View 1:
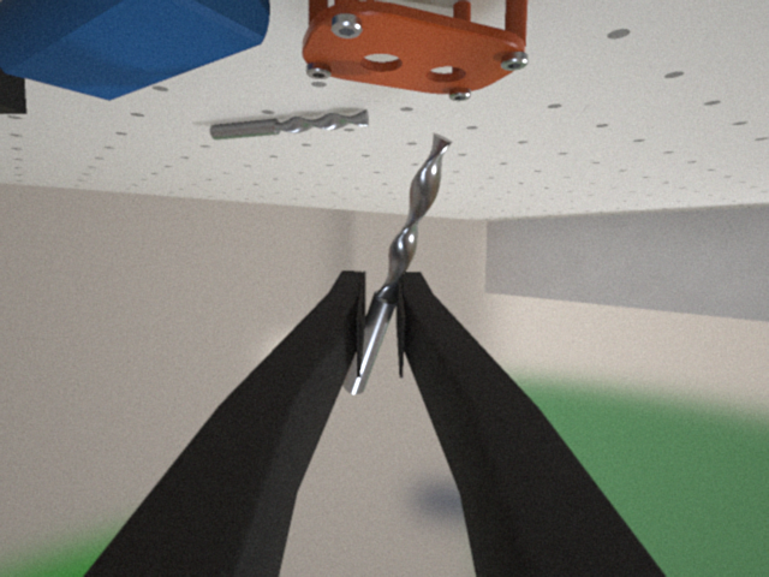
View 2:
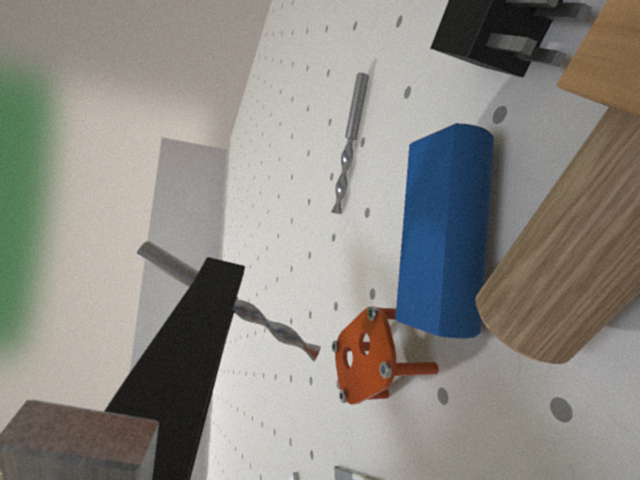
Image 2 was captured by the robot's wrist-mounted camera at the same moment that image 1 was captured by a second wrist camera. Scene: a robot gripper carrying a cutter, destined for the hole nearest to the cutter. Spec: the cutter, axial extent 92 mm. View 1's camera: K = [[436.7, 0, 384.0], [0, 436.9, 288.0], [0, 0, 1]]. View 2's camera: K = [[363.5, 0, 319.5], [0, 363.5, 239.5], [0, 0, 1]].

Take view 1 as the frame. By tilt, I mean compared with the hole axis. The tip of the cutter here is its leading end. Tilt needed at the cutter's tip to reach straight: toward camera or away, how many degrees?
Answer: Away, 23°

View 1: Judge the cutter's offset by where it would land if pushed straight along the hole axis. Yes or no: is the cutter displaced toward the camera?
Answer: No

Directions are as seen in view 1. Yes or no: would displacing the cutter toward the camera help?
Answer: Yes

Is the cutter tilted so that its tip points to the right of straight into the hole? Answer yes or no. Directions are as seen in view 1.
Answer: yes

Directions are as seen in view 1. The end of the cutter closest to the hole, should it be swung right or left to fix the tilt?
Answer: It should be swung left.

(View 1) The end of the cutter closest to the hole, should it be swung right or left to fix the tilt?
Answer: It should be swung left.
